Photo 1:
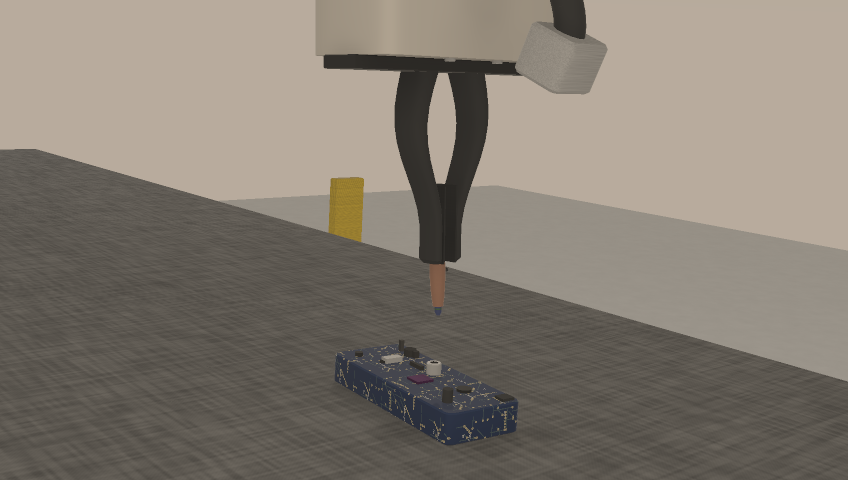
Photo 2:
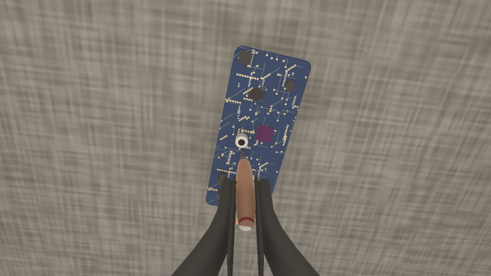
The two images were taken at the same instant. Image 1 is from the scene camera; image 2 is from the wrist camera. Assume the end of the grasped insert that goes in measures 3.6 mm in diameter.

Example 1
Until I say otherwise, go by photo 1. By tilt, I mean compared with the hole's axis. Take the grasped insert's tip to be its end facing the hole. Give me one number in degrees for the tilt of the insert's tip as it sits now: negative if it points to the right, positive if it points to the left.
-4°
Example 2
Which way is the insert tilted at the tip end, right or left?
Right
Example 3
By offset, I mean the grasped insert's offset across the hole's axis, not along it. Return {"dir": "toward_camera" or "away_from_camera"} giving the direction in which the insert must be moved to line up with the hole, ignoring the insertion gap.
{"dir": "away_from_camera"}
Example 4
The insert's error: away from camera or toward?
Toward the camera.
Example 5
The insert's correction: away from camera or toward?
Away from the camera.
